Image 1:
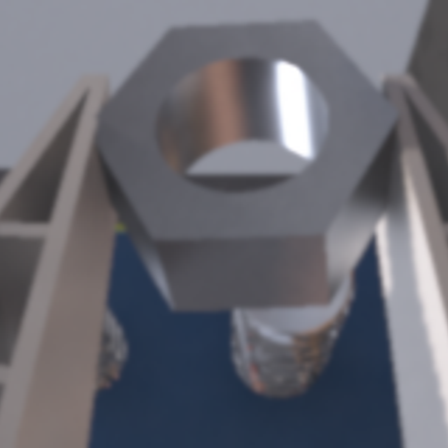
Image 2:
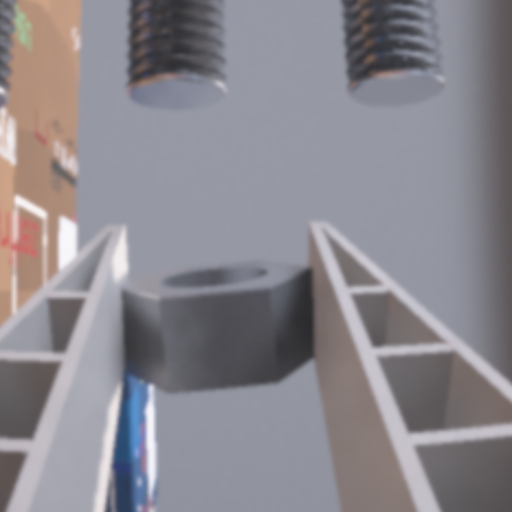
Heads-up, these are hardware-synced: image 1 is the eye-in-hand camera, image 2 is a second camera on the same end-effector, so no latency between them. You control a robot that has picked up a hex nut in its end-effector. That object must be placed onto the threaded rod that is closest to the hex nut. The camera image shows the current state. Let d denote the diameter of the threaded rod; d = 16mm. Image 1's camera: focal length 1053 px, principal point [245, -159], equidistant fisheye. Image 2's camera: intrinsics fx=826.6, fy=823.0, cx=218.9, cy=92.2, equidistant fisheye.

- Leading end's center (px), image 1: [252, 202]
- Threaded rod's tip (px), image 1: [292, 277]
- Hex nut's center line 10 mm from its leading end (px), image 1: [244, 144]
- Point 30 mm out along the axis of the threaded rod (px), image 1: [304, 202]
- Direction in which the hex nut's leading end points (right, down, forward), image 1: [0.08, 0.80, 0.59]
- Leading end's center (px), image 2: [213, 277]
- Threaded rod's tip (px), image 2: [176, 96]
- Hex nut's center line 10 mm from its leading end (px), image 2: [219, 341]
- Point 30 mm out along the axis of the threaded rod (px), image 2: [177, 290]
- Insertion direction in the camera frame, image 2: [-0.02, -0.95, 0.32]
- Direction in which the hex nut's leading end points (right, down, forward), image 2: [-0.10, -0.99, 0.06]
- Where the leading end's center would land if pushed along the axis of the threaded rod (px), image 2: [210, 97]
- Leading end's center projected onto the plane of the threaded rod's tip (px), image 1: [251, 272]
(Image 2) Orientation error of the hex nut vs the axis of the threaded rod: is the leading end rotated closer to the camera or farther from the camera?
Closer
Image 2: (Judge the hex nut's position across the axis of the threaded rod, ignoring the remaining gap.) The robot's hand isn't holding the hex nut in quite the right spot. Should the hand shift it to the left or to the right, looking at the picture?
It should shift it to the left.
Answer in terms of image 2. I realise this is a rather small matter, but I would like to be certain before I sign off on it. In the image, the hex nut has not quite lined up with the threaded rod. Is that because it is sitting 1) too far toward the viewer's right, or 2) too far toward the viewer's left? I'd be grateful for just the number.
1
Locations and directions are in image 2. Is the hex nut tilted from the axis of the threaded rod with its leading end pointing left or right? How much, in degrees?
5.1° left
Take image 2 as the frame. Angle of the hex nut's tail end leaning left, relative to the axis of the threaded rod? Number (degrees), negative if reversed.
-5.1
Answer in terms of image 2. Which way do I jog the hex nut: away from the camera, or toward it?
toward
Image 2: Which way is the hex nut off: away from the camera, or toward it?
away
